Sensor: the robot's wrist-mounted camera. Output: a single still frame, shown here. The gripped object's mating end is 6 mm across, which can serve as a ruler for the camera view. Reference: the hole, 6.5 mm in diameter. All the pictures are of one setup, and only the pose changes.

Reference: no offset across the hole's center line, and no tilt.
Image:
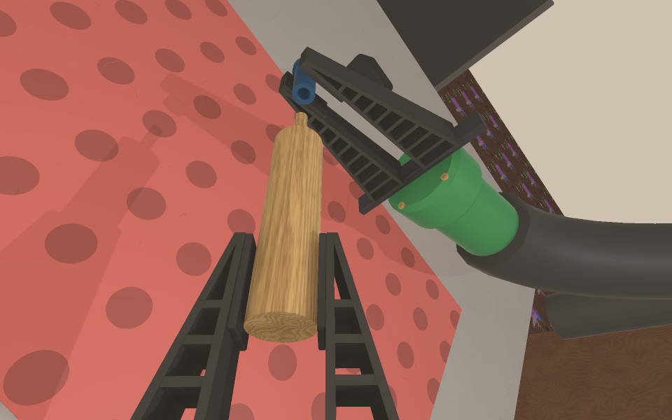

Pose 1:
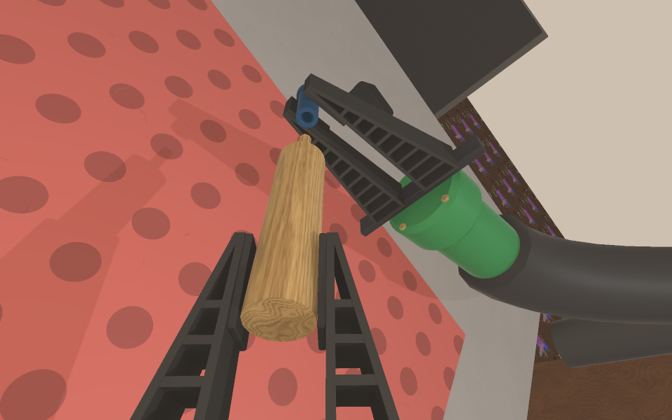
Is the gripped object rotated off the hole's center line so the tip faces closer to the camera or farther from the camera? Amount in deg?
farther, 5 degrees

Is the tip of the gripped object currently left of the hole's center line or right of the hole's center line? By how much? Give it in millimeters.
right, 0.2 mm

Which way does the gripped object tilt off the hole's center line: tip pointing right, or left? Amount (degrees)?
right, 1 degree

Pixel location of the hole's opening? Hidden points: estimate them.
[307, 117]

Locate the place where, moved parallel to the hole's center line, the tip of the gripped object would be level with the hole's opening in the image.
[307, 120]

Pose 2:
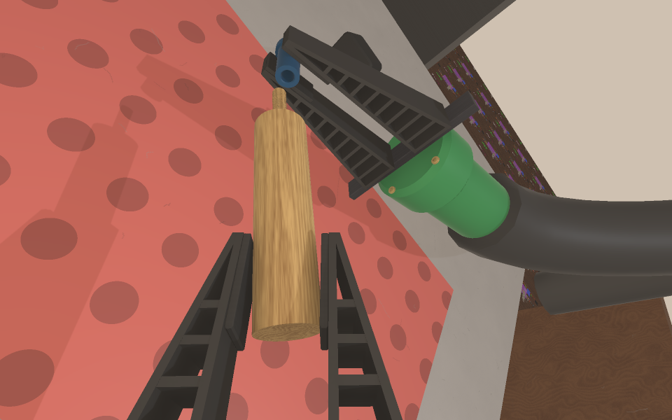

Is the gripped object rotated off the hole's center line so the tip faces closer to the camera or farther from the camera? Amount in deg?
closer, 6 degrees

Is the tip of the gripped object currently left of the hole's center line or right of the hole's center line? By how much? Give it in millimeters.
left, 3.1 mm

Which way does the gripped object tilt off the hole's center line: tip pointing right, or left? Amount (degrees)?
left, 5 degrees

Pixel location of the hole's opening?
[287, 76]

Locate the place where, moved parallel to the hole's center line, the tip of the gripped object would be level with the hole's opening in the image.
[281, 68]

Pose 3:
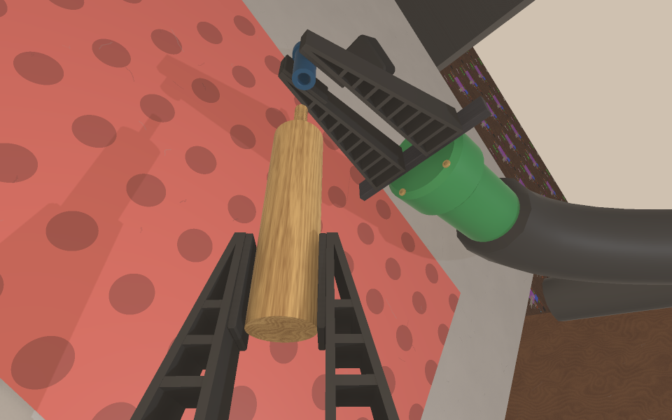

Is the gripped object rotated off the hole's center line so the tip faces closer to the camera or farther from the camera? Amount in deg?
0 degrees

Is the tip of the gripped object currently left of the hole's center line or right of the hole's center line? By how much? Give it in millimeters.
right, 0.2 mm

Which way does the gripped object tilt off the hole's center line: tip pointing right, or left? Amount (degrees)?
0 degrees

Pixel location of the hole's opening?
[303, 79]

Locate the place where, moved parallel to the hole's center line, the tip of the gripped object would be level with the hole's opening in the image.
[303, 82]

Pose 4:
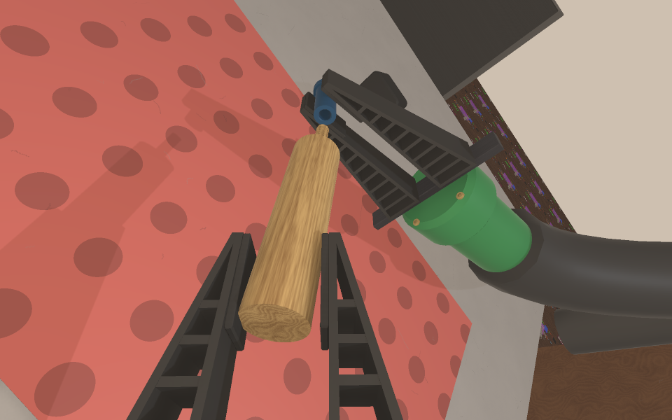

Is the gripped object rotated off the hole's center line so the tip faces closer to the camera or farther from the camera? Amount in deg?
farther, 3 degrees

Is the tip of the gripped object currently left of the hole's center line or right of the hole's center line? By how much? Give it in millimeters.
left, 0.6 mm

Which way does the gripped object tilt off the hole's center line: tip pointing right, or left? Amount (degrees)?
right, 6 degrees

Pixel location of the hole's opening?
[324, 115]

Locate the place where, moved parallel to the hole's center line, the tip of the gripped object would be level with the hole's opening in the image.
[324, 109]

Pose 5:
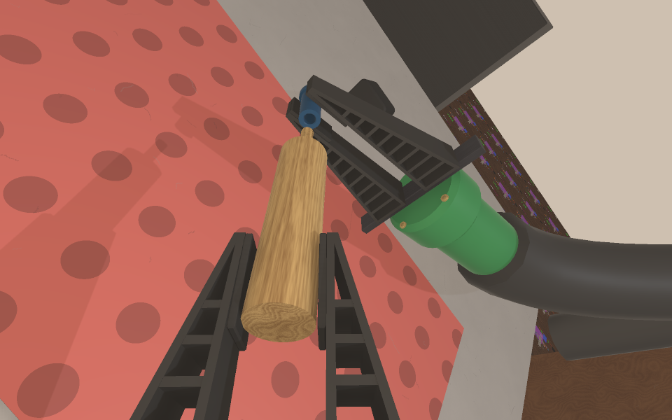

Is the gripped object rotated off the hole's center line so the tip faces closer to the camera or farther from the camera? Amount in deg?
farther, 3 degrees

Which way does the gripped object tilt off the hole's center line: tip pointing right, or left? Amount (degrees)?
right, 1 degree

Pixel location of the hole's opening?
[309, 119]

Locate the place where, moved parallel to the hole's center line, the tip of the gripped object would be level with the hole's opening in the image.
[309, 110]

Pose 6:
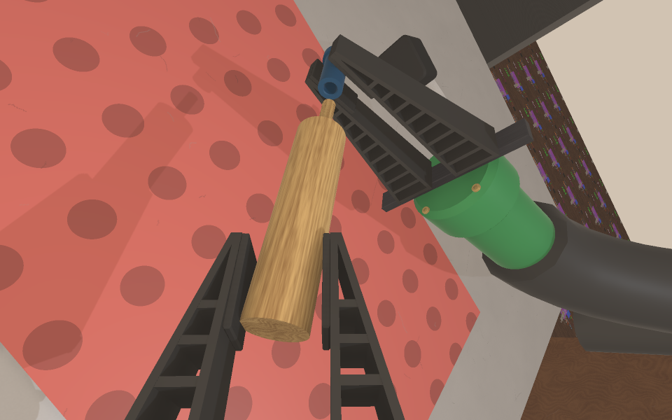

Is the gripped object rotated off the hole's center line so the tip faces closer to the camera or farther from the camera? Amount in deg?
0 degrees

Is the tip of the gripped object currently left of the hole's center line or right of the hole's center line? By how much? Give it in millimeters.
right, 1.2 mm

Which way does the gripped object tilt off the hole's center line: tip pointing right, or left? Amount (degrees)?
0 degrees

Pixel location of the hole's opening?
[330, 88]

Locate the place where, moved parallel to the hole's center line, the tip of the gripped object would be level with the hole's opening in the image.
[332, 88]

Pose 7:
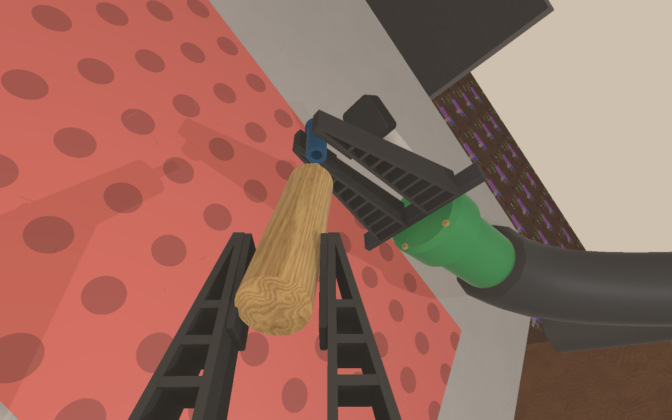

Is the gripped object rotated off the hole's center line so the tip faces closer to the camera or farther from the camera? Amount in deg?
farther, 21 degrees

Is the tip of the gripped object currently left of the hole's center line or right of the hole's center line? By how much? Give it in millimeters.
right, 0.1 mm

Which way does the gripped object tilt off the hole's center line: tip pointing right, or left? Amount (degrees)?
right, 5 degrees

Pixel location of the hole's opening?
[316, 155]

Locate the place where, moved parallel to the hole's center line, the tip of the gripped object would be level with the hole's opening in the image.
[316, 150]
